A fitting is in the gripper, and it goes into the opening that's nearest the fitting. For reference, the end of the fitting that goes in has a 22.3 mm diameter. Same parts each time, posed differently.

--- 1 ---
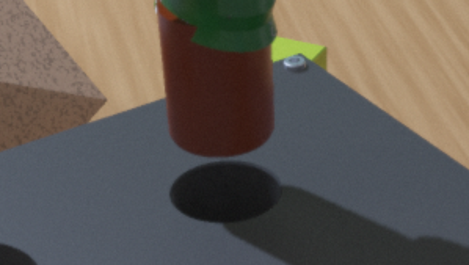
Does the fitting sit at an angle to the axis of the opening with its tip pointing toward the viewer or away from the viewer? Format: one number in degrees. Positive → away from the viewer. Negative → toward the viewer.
0
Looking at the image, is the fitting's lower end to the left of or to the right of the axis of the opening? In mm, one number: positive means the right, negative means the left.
0.0
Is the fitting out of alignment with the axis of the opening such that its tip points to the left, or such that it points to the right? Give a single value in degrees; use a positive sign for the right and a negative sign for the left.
0
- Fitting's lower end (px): x=222, y=131
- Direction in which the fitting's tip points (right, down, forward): [0.04, 0.74, 0.67]

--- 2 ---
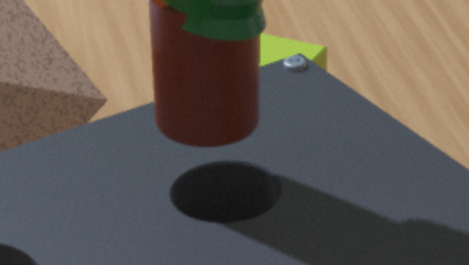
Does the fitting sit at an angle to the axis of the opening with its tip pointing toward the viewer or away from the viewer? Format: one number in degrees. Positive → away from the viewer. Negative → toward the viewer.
-2
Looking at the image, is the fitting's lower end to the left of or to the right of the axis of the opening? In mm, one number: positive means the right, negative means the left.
-2.9
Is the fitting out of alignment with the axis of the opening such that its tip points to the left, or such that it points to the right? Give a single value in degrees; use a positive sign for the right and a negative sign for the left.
-3
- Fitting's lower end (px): x=207, y=122
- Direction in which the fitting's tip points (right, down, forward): [-0.01, 0.77, 0.64]

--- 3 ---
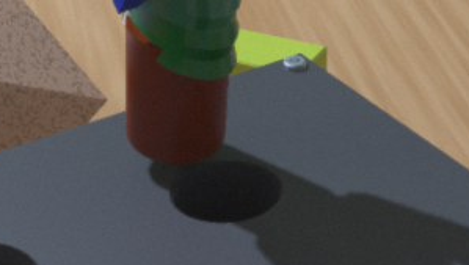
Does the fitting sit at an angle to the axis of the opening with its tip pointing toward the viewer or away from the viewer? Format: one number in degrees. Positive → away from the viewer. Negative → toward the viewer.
6
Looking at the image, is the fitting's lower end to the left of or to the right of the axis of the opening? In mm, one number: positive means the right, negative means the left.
-10.1
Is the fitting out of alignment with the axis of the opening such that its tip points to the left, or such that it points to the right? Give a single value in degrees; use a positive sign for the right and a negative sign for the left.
-6
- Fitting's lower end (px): x=175, y=135
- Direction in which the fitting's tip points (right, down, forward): [-0.08, 0.67, 0.74]

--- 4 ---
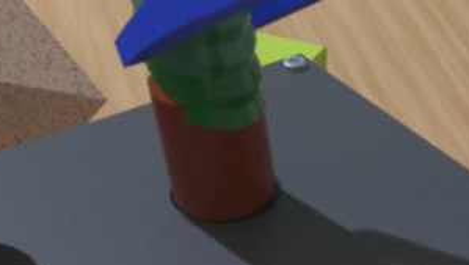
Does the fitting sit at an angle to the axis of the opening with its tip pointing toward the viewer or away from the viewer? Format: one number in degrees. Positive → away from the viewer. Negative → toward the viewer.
4
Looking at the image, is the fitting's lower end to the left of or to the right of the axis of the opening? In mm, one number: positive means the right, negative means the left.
-0.3
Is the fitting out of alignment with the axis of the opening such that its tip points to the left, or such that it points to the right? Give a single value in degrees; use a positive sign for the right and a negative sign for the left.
6
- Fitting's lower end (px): x=224, y=190
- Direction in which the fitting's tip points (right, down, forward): [0.13, 0.69, 0.71]

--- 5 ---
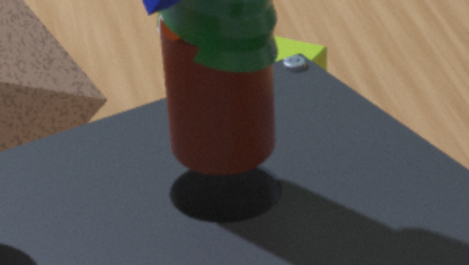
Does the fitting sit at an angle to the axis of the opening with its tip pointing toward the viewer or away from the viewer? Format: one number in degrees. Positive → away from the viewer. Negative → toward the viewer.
0
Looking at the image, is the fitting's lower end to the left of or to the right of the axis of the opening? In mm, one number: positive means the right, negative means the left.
0.1
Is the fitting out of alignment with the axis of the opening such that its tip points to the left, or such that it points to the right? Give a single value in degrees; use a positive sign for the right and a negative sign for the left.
0
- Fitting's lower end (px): x=223, y=148
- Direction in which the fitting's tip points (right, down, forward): [0.04, 0.75, 0.67]

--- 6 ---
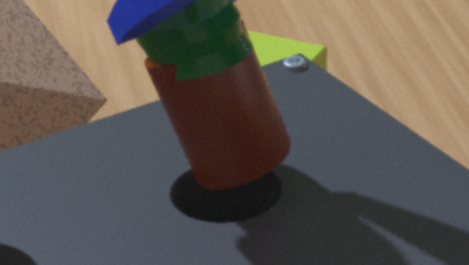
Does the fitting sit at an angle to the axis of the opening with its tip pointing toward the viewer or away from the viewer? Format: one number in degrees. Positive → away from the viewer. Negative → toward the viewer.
-10
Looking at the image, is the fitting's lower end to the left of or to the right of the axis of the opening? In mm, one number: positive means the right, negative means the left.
4.5
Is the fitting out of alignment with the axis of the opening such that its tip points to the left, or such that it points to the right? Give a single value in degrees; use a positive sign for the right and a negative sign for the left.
19
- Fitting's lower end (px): x=245, y=164
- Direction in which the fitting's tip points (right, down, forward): [0.36, 0.78, 0.50]
